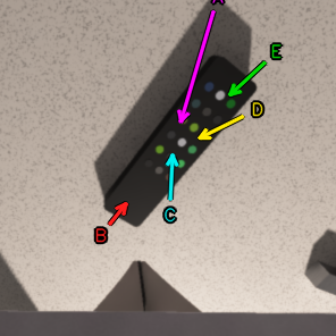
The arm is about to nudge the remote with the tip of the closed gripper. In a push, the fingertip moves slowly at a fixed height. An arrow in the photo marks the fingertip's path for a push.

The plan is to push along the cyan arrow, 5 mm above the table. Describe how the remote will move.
It slides, and turns clockwise by about 15° (seen from above).
